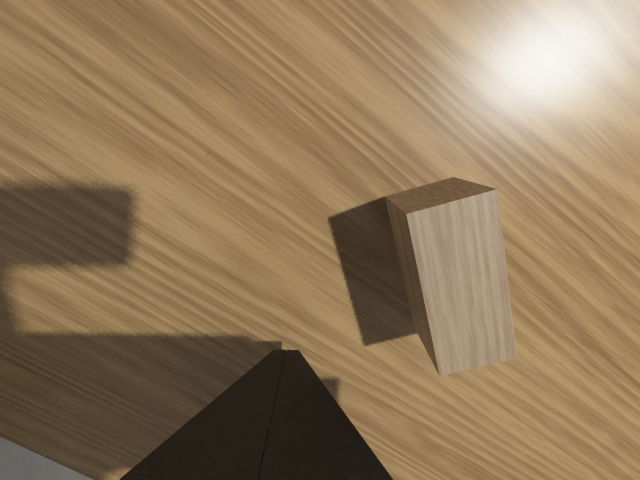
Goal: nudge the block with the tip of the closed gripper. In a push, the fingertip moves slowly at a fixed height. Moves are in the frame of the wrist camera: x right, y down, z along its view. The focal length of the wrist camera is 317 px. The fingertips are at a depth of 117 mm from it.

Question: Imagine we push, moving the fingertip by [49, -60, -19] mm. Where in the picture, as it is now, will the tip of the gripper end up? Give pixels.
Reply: [437, 185]

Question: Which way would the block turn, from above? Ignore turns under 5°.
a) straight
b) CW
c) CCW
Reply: b
